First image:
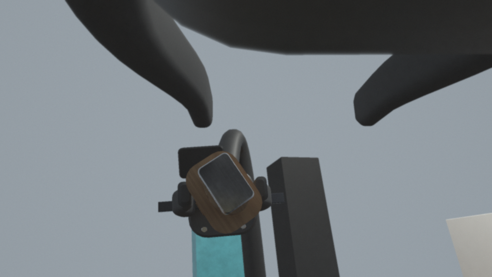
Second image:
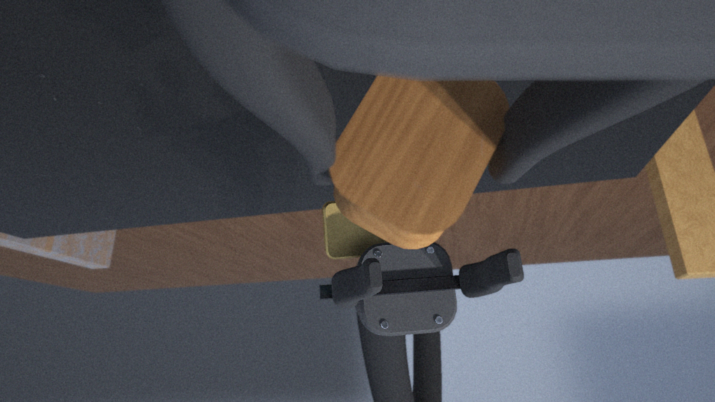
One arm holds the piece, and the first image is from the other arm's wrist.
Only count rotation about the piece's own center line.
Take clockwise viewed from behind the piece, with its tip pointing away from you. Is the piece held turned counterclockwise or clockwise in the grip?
Clockwise
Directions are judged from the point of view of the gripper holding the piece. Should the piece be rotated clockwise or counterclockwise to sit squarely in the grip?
Counterclockwise
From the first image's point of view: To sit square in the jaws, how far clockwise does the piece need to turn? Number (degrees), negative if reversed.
+30
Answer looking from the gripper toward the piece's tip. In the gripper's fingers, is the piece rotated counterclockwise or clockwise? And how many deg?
30 degrees clockwise
